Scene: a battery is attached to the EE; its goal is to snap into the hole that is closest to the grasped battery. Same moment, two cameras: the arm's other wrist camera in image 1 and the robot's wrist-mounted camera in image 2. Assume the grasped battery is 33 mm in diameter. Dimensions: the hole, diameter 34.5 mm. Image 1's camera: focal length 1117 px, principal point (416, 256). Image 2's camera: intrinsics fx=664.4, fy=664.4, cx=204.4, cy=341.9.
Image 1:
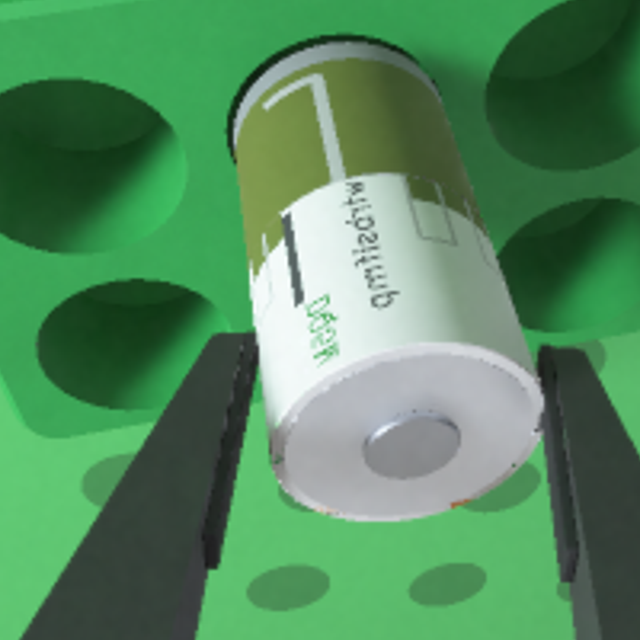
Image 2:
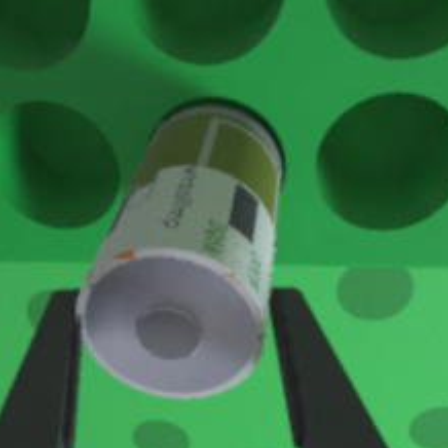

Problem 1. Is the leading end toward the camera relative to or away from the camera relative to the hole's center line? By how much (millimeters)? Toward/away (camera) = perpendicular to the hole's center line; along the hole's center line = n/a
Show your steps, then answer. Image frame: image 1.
Image 1: leading end at (340, 132), hole at (336, 128)
Image 2: leading end at (212, 173), hole at (214, 167)
Let g be the gap along the axis, d the offset away from image 1's camera, and s the offset to the right in image 1
s ≈ 0.4 mm
In image 1 it looks 0.7 mm out along the axis: 0.6 g + 0.8 d = 0.7
In image 2 it looks 1.4 mm out along the axis: 0.44 g - 0.84 d + 0.33 s = 1.4
Solving: g = 1.9 mm, d = -0.5 mm
Answer: toward, 0.5 mm
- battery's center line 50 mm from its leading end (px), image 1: (395, 371)
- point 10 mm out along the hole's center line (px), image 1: (345, 167)
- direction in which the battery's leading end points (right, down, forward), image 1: [-0.18, -0.67, 0.72]
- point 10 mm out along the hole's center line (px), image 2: (209, 186)
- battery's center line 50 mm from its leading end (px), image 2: (179, 293)
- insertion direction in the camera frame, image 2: [0.13, -0.63, 0.76]
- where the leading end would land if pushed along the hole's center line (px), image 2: (213, 170)
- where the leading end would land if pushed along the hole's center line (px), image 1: (338, 125)
